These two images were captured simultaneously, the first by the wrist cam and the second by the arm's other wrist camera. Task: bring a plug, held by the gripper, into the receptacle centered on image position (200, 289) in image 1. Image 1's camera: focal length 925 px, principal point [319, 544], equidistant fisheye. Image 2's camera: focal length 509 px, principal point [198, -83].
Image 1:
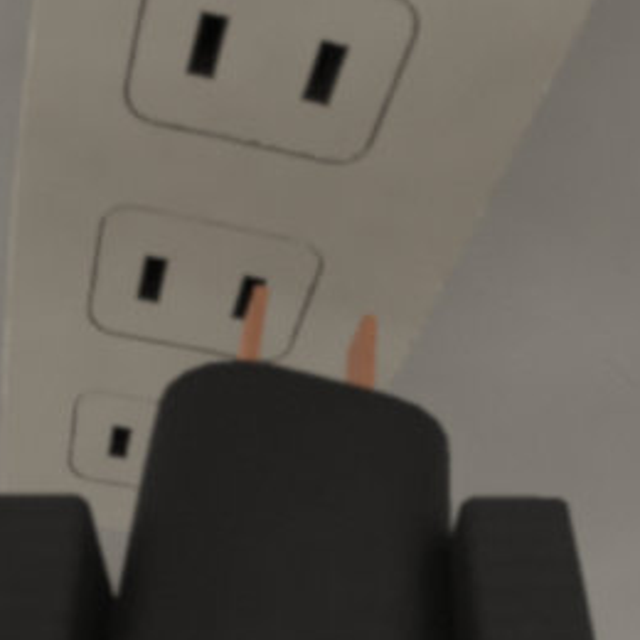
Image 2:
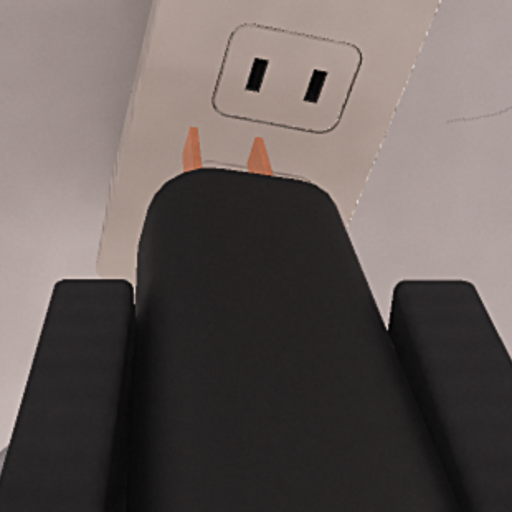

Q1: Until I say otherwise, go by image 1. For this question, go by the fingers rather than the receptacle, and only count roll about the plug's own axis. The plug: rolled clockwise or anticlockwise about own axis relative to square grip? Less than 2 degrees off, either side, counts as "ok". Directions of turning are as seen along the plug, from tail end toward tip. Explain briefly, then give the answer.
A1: Across its tip, its midline runs from [250, 302] to [368, 333]
Square in the fingers, that would run from [248, 313] to [371, 322]
So it's rolled about 14° clockwise
So: clockwise
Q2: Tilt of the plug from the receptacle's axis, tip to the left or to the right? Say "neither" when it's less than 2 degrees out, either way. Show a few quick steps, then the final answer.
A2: Tip at [309, 317]
30 mm back along its center line: [287, 535]
If it were straight, that would be at [304, 534]
The difference has a component of 16.4 px to the left
At about 10.49 px/mm, that's 16.4 / 10.49 = 1.6 mm
Its tail end leans asin(1.6 / 30) = 3° that way, so its tip points to the right
So: right
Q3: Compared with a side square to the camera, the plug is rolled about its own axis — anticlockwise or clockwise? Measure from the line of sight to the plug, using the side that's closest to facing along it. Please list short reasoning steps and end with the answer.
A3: Across its tip, its midline runs from [250, 302] to [368, 333]
Square to the camera, that would run from [248, 311] to [371, 324]
So it's rolled about 12° clockwise
So: clockwise
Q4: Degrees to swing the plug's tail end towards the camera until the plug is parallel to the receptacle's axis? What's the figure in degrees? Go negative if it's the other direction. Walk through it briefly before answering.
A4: If it were straight, the plug would be seen about 43° from end-on
It's seen about 44° from end-on
Its tail end leans 44 - 43 = 1° further from the camera, so its tip points nearer to the camera
So: 1
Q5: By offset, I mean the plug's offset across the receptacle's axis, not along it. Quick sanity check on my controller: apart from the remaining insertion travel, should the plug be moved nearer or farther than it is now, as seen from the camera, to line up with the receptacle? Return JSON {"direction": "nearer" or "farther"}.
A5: {"direction": "farther"}
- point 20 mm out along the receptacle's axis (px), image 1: [183, 404]
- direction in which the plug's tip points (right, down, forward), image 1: [0.06, -0.84, 0.54]
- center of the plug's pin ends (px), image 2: [222, 144]
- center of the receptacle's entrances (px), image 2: [286, 80]
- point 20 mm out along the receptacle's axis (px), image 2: [308, 151]
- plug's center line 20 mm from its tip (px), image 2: [238, 237]
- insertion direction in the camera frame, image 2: [-0.02, -0.29, 0.96]
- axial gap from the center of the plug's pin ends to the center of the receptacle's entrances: 11.2 mm
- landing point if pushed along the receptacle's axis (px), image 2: [218, 106]
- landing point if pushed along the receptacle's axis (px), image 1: [311, 257]
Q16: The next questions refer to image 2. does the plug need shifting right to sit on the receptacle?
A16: yes
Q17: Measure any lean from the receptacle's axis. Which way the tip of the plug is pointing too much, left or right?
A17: It points too much to the left.
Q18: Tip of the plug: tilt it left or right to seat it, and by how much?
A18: Right by 3°
